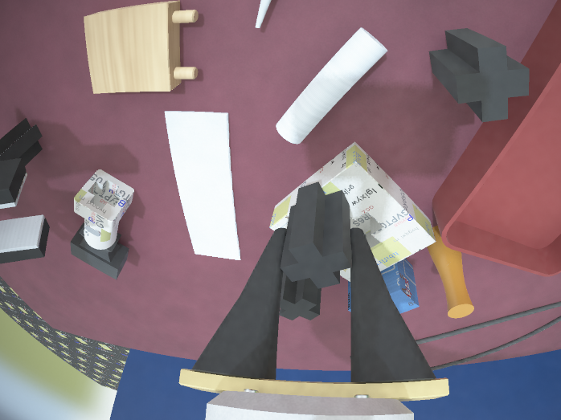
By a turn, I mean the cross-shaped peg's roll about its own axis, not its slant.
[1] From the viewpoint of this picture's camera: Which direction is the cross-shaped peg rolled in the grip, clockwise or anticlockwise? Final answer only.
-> anticlockwise

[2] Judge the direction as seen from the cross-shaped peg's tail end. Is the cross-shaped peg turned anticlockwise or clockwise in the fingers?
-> anticlockwise
